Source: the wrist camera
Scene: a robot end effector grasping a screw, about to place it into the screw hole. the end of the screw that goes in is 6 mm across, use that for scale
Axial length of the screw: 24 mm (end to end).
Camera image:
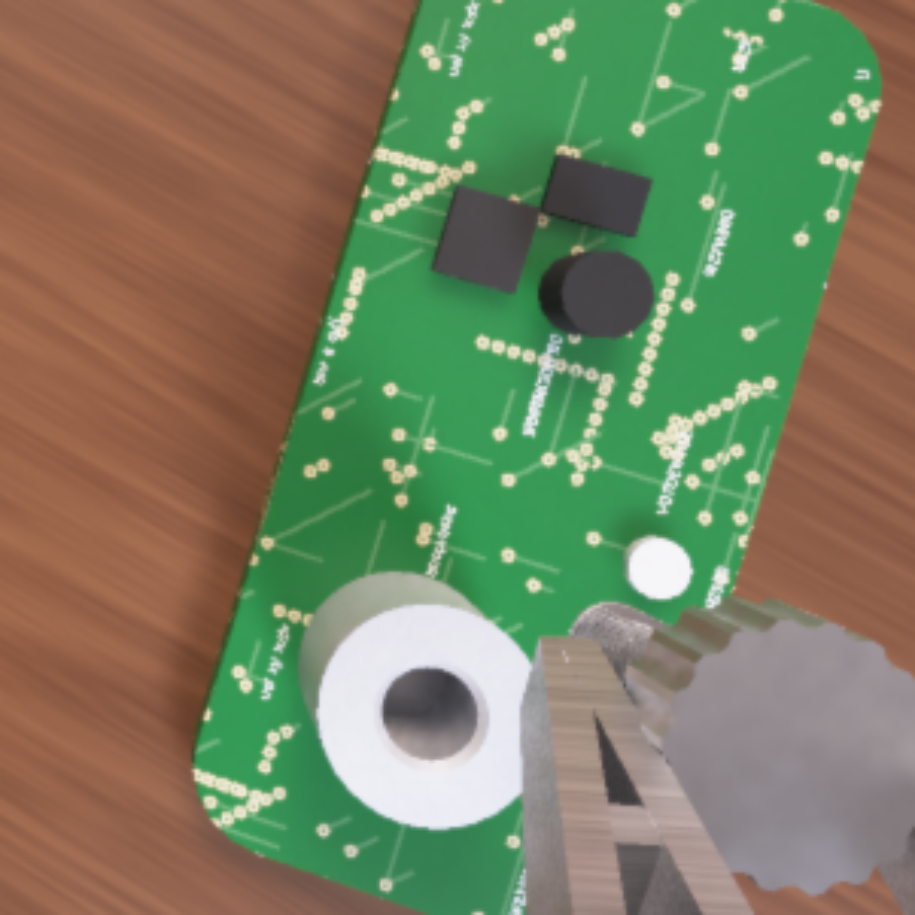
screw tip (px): (610, 642)
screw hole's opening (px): (431, 716)
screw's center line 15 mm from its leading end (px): (718, 707)
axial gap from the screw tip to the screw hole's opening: 9.5 mm
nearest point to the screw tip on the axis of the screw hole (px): (459, 755)
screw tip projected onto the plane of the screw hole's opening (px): (568, 613)
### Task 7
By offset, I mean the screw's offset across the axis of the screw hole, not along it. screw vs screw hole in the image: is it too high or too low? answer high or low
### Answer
high
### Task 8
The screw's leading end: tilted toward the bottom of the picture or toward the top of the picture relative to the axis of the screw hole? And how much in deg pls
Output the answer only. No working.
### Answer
up, 1.0°
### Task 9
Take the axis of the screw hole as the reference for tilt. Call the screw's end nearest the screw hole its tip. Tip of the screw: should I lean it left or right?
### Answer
Right.
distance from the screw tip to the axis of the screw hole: 12.9 mm
